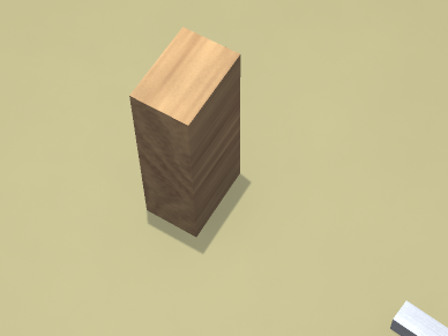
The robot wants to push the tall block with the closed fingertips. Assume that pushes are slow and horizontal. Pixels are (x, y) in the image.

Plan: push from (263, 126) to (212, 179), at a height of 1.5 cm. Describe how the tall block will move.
It slides, and turns clockwise by about 25° (seen from above).
